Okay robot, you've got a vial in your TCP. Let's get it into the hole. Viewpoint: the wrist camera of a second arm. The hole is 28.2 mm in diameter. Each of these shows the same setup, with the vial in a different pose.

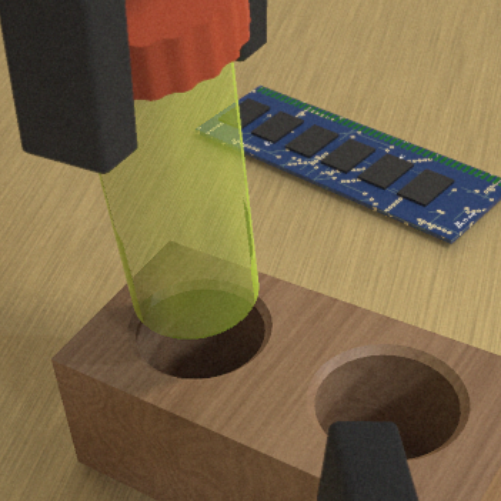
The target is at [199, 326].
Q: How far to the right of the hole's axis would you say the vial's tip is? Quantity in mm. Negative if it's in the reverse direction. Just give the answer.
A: 0
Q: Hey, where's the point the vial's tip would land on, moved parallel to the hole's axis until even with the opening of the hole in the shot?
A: [199, 325]

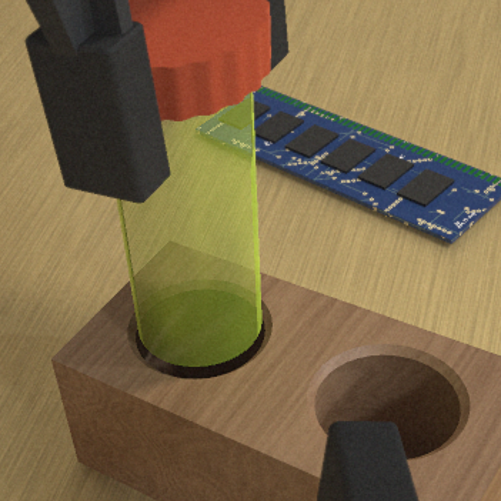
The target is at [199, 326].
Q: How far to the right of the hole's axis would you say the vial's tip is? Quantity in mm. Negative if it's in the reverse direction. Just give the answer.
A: 0
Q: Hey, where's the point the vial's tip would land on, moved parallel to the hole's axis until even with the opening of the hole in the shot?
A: [200, 326]

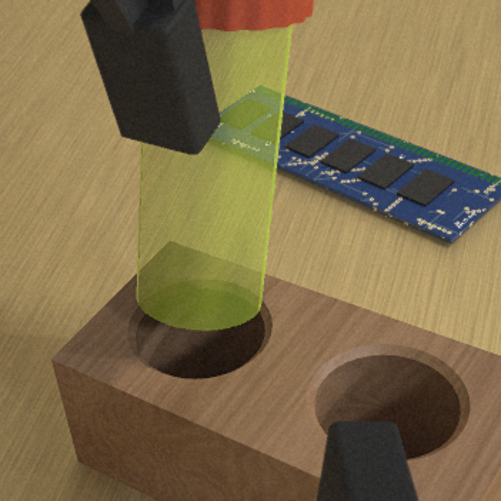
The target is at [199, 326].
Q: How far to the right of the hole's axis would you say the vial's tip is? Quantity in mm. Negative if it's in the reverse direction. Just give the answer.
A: 0
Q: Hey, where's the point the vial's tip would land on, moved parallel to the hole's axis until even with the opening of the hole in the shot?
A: [200, 320]

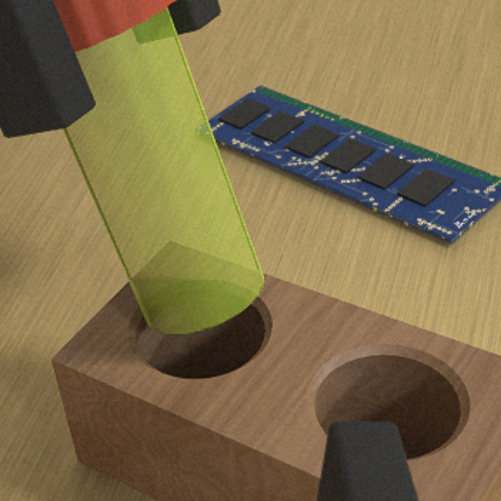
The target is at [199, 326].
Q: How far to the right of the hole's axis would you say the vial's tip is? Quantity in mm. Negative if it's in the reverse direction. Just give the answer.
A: 2
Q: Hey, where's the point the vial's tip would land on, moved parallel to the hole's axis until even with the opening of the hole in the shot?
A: [207, 318]

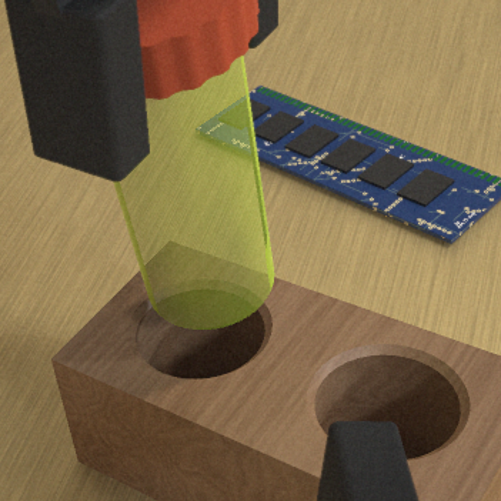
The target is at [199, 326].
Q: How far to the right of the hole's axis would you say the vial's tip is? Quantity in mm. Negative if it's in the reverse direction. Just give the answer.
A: 3
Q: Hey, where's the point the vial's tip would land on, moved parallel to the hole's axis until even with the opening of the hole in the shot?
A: [214, 321]

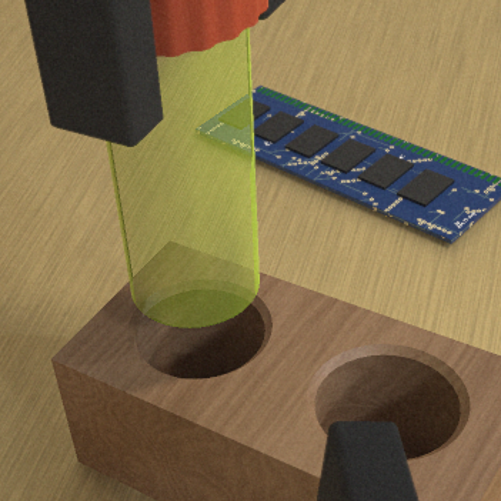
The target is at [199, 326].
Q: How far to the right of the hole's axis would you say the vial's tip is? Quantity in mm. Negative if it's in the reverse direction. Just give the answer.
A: 0
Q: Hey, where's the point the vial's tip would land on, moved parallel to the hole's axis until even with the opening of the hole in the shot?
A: [199, 326]

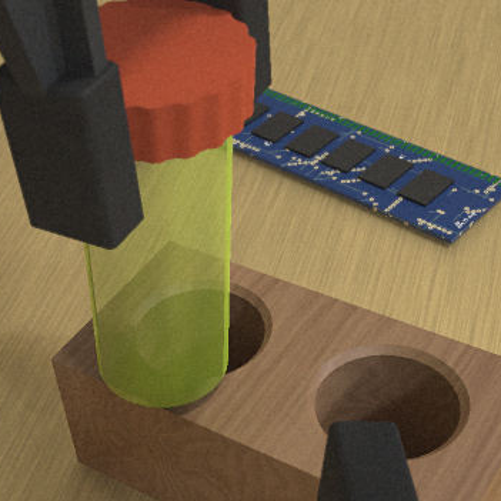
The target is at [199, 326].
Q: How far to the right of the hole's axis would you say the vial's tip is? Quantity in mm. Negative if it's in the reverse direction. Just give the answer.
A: -8
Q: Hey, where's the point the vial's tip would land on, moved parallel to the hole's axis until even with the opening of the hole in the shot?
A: [164, 370]

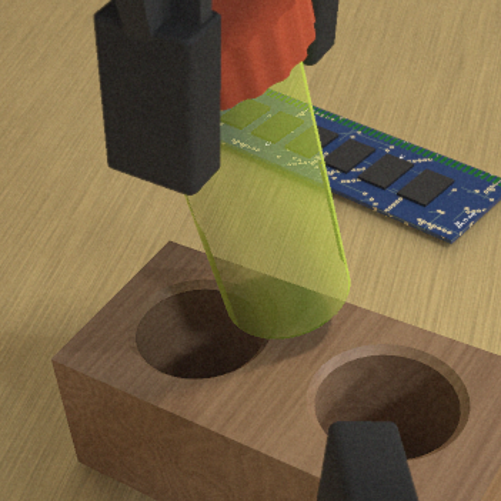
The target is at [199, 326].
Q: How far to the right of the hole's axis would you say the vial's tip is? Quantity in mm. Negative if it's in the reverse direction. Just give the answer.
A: 19
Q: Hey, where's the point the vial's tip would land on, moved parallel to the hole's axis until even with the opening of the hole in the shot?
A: [288, 311]
